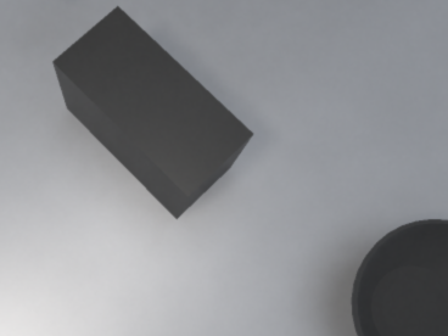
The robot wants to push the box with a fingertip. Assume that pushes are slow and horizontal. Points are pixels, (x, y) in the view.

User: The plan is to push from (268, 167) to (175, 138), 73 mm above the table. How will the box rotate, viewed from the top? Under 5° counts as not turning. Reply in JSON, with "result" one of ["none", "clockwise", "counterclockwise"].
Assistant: {"result": "clockwise"}
